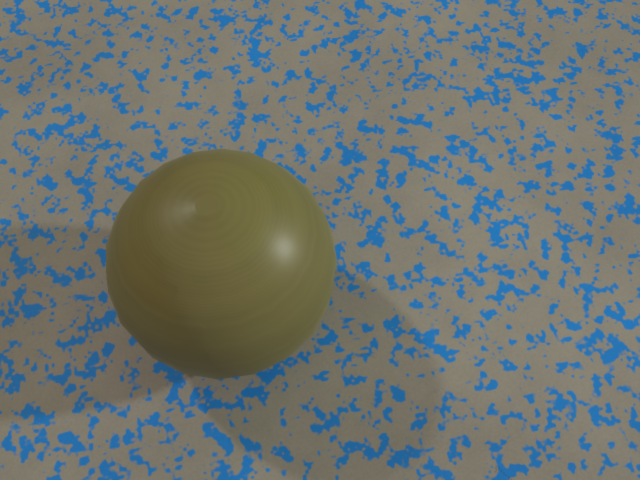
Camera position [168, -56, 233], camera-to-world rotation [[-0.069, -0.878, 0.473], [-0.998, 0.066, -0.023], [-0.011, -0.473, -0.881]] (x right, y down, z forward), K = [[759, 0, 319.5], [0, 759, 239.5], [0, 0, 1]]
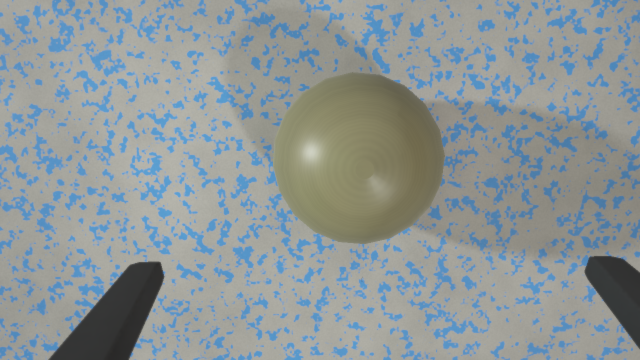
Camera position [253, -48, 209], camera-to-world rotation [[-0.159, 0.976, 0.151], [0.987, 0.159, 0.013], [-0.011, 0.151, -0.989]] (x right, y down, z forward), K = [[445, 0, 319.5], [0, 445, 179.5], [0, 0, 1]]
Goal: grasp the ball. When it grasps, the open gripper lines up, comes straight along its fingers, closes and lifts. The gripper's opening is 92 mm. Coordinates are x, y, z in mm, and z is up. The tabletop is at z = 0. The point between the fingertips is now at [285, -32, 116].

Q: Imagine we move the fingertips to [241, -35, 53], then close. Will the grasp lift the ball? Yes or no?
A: No

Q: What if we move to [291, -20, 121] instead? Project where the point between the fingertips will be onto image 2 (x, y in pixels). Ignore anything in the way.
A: [427, 313]

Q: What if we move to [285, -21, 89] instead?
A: [403, 239]

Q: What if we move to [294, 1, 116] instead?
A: [514, 330]

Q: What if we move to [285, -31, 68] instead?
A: [362, 216]

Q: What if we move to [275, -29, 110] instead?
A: [393, 220]

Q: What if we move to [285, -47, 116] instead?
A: [308, 257]

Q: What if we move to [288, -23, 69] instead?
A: [383, 232]

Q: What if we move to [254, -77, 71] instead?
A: [231, 100]
